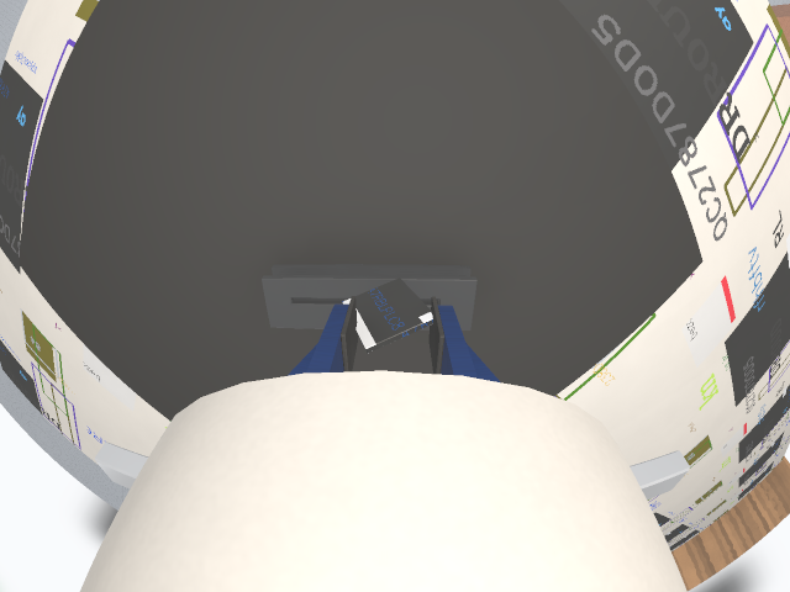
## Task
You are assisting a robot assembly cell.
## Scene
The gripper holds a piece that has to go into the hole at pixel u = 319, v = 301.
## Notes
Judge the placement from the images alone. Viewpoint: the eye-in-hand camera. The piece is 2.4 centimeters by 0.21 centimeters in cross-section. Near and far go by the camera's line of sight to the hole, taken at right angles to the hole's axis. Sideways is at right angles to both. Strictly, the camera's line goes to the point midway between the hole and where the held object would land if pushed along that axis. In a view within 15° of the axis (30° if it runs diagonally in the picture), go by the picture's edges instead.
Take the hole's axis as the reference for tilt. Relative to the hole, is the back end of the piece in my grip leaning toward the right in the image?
Yes
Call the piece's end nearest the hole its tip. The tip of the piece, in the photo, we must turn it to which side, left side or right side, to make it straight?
right
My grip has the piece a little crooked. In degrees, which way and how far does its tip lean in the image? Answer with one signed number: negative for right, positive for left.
20°
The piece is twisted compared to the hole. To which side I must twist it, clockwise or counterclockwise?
Clockwise
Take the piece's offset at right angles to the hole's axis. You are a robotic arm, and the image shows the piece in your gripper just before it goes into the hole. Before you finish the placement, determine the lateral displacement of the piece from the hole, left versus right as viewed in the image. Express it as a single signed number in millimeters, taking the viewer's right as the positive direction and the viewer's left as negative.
+18.8 mm
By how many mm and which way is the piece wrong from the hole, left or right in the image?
18.8 mm right
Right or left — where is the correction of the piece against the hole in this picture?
Left
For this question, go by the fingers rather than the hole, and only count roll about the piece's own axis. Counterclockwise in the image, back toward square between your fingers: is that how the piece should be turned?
No
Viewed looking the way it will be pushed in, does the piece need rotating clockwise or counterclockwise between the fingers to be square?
clockwise
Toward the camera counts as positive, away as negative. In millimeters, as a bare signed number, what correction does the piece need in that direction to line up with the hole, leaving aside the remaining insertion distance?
-14.7
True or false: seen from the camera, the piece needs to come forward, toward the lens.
False
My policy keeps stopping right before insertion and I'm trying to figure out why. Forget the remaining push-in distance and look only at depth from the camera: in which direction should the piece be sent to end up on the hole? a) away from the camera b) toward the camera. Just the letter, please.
a
